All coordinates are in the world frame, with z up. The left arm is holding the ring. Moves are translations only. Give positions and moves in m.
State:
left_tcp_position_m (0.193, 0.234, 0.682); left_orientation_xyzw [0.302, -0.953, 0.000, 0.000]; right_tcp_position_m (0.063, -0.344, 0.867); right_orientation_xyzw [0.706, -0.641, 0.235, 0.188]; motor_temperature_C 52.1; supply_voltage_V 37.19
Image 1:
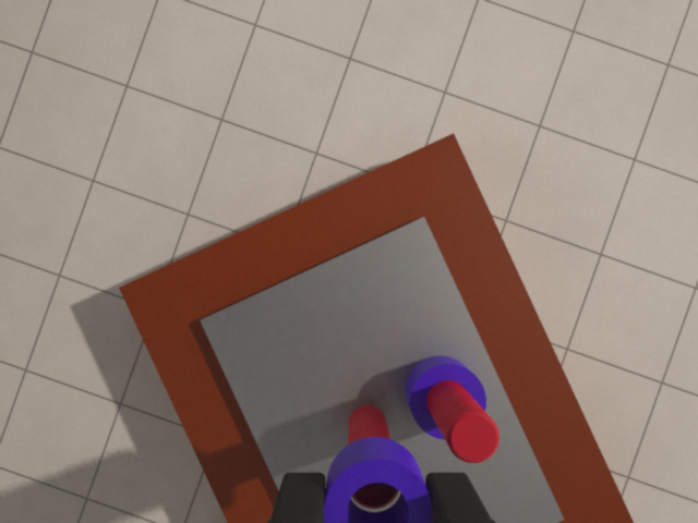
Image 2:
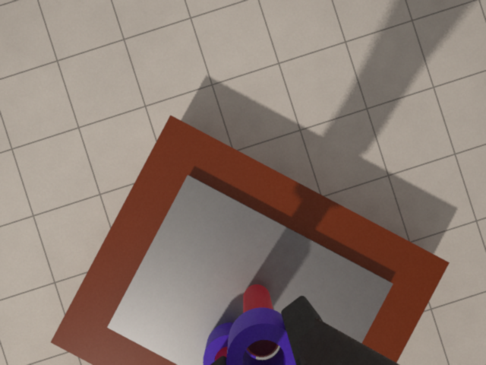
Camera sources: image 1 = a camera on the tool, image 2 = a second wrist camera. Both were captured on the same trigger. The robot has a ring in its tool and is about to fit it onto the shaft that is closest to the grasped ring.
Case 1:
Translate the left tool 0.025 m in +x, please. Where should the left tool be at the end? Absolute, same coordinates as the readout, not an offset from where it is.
(0.218, 0.234, 0.682)
